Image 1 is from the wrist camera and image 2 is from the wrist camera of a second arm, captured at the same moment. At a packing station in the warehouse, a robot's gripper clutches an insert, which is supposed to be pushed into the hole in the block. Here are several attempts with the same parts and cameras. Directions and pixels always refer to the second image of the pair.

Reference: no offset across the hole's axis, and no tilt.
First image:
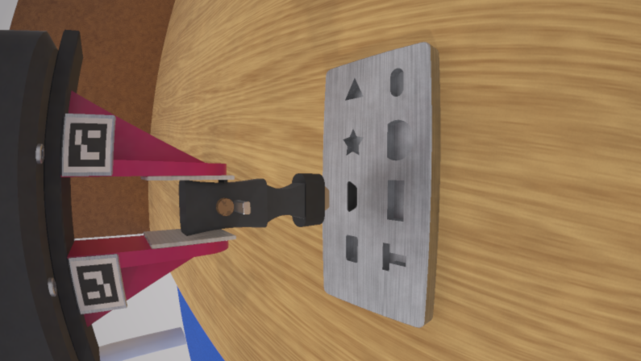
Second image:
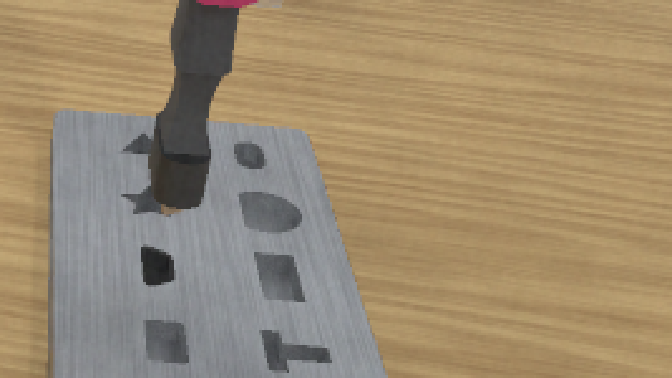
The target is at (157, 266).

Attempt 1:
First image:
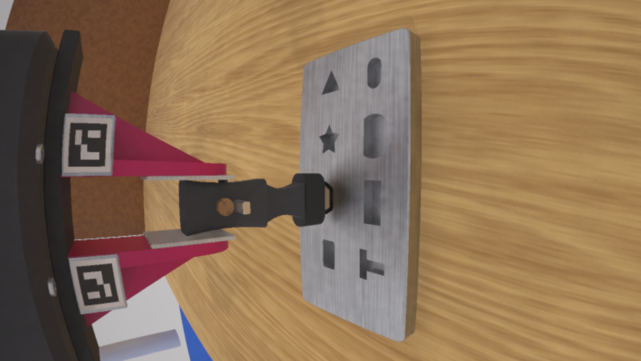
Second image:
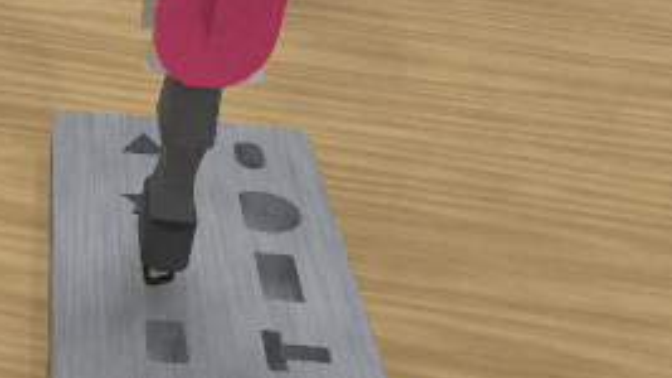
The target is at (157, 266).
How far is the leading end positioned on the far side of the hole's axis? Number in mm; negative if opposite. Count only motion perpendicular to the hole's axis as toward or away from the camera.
+0.1

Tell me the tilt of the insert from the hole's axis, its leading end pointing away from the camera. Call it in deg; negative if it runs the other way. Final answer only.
0
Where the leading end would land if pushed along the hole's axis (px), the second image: (157, 266)

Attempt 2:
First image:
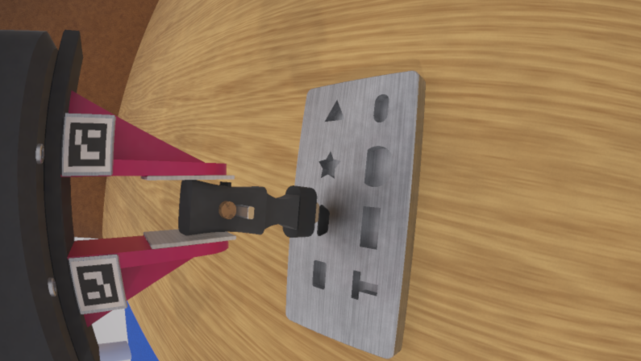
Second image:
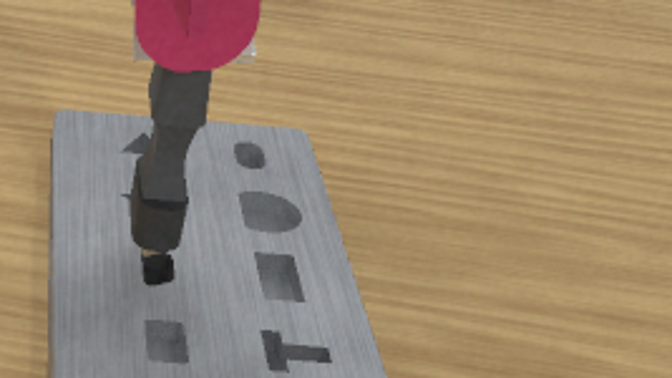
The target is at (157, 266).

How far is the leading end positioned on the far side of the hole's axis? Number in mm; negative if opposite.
+3.5

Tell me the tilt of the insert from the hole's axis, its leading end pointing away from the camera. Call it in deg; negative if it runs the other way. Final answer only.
+1
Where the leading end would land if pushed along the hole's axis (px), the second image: (147, 255)

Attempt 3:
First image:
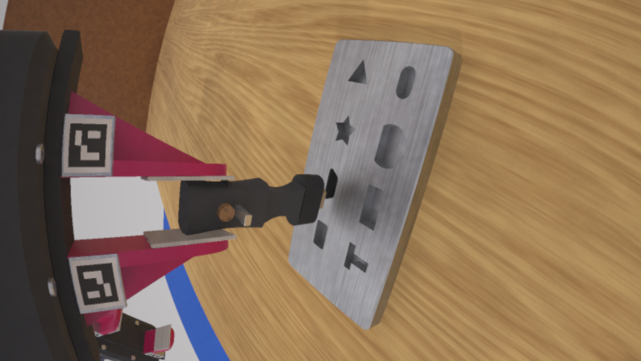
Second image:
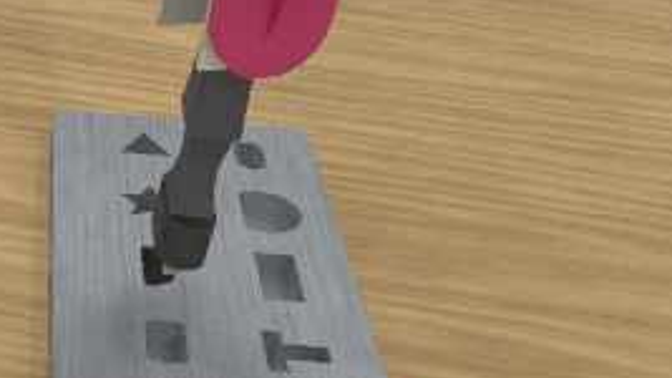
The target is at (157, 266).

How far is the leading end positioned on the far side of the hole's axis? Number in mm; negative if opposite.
-5.7

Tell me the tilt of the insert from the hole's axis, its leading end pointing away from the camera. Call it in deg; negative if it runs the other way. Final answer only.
-2
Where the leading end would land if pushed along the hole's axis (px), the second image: (167, 282)

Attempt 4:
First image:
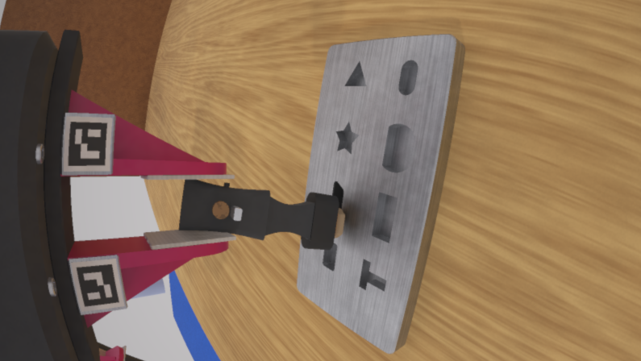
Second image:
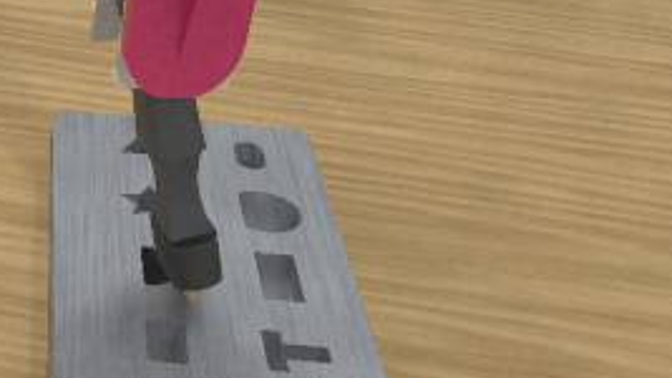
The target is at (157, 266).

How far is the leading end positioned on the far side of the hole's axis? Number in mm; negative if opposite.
-8.0

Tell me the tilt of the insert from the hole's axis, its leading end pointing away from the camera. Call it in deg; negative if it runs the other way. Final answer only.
-4
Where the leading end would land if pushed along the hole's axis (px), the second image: (190, 292)
